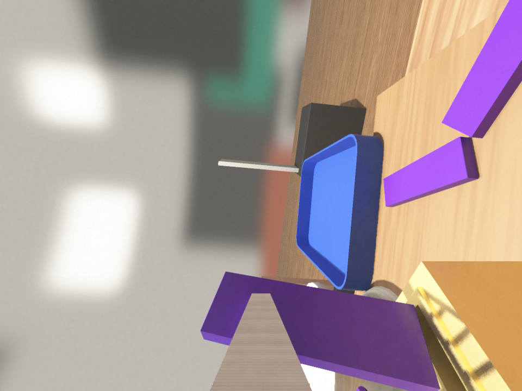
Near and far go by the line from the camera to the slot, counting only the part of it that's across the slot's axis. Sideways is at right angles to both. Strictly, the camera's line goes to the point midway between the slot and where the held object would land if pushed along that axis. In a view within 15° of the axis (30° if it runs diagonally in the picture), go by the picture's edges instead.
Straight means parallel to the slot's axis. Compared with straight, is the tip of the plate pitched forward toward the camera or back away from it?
The tip is pitched forward toward the camera.
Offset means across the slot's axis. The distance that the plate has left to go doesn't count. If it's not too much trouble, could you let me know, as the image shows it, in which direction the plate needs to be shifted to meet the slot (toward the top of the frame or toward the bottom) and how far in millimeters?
Toward the bottom of the frame, 2 mm
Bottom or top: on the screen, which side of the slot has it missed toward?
top
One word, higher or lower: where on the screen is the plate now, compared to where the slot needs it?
higher
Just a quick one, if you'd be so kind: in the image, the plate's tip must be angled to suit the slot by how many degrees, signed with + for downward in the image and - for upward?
-11°
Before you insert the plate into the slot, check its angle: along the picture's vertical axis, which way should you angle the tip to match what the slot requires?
Up
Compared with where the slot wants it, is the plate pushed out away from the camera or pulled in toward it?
Pushed out
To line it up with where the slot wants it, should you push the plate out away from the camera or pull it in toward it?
Pull in
